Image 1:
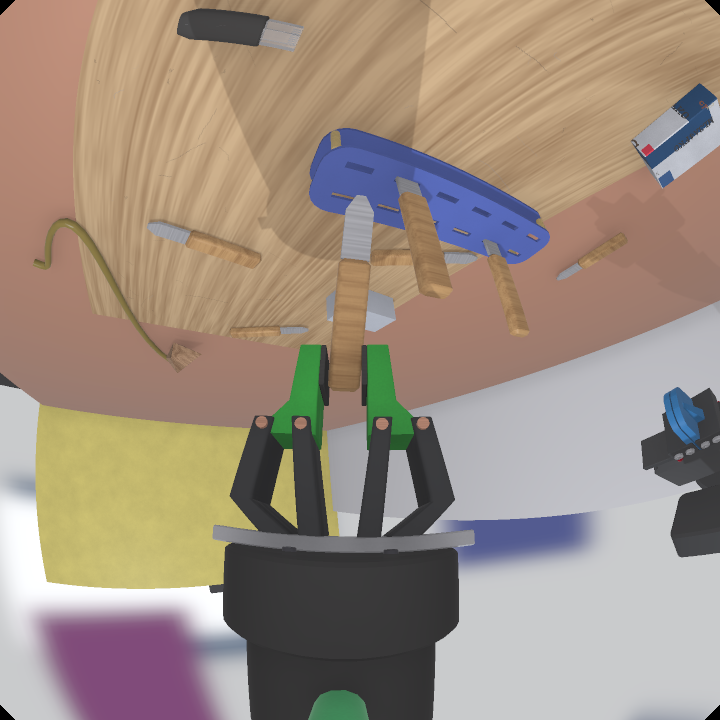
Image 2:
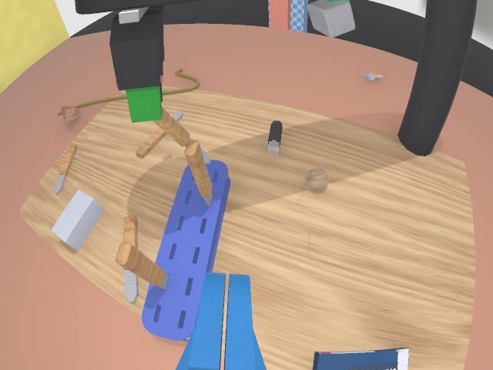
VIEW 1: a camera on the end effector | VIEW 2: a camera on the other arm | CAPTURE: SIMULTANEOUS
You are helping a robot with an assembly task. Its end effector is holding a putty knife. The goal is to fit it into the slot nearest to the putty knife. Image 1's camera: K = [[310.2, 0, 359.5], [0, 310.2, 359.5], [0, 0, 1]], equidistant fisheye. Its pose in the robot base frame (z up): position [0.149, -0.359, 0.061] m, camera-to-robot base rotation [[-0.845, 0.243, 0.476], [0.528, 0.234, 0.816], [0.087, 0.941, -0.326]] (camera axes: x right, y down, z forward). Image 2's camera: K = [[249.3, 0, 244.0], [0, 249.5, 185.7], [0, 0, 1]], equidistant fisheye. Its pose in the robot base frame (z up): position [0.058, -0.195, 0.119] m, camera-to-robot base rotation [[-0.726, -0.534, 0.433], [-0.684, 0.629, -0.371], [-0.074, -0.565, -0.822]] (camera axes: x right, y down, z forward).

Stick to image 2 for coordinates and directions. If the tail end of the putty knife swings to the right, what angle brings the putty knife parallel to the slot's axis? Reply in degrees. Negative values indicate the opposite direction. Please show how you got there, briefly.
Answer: Tip at (209,162)
50 mm back along its center line: (172,127)
If it were straight, that would be at (198,121)
The difference has a component of 27.6 px to the left
At about 1.26 px/mm, that's 27.6 / 1.26 = 21.9 mm
Its tail end leans asin(21.9 / 50) = 26° that way, so its tip points to the right
So: 26
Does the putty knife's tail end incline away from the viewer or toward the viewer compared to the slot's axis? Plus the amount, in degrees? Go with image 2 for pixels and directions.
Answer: Away, 12°
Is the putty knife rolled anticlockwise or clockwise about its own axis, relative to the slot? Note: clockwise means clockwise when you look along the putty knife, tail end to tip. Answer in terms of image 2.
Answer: Anticlockwise
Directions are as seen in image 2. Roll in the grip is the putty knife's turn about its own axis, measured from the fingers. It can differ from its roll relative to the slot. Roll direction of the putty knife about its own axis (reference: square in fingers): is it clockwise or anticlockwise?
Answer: Clockwise
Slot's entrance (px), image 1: (359,167)
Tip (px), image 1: (361,195)
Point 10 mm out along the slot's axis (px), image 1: (361,179)
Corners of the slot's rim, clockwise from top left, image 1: (347,161), (374,168), (371,174), (344,167)
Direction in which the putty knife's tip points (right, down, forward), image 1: [0.09, -0.99, -0.13]
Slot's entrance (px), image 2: (215,175)
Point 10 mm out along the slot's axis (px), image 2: (214,169)
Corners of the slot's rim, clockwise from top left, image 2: (215,169), (219,170), (216,181), (212,181)
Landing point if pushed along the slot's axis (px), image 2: (213,175)
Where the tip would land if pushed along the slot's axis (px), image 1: (357,171)
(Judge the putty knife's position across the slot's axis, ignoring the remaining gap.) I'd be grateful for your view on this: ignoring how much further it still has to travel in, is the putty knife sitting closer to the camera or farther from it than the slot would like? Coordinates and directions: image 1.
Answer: farther
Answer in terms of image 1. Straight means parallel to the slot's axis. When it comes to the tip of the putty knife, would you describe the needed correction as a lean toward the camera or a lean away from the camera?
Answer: Away
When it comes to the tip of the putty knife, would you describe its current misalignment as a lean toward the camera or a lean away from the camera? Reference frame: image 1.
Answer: Toward
